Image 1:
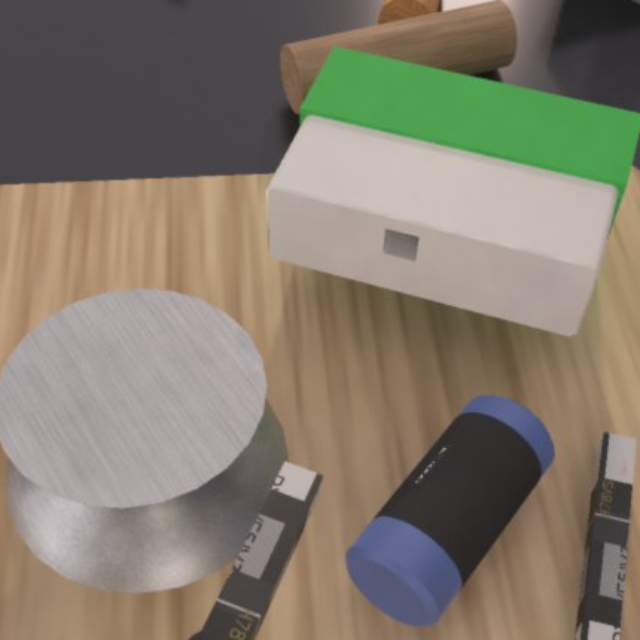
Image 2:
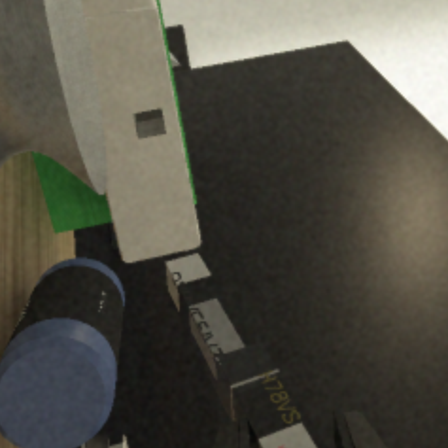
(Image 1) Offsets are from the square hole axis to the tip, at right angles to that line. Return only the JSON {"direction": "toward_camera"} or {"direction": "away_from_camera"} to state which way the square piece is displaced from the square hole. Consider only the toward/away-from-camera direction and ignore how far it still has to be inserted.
{"direction": "toward_camera"}

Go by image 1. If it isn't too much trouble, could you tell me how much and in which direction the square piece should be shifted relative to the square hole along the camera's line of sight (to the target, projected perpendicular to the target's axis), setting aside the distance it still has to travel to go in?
4 mm away from the camera

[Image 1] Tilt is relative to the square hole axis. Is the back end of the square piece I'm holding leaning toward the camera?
Yes.

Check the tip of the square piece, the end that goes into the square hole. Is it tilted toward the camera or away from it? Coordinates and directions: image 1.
Away from it
